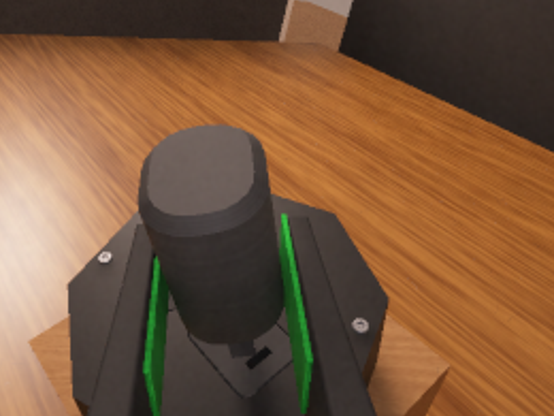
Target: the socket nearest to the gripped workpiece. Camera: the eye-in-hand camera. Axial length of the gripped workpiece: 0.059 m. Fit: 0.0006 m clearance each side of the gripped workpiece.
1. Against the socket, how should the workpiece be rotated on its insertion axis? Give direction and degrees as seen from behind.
Anticlockwise 36°
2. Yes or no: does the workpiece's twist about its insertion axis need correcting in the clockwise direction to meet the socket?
No
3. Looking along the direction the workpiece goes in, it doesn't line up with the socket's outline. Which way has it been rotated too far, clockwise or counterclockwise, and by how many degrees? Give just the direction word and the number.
clockwise 36
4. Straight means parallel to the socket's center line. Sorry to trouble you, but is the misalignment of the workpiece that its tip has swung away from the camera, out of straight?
Yes
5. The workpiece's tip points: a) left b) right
b
